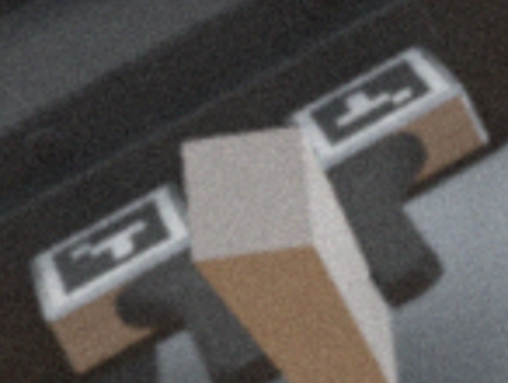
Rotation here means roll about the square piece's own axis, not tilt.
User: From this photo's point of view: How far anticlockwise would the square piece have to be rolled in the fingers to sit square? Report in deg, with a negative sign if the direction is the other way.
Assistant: 22

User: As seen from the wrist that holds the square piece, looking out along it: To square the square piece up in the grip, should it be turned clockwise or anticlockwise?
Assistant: Clockwise
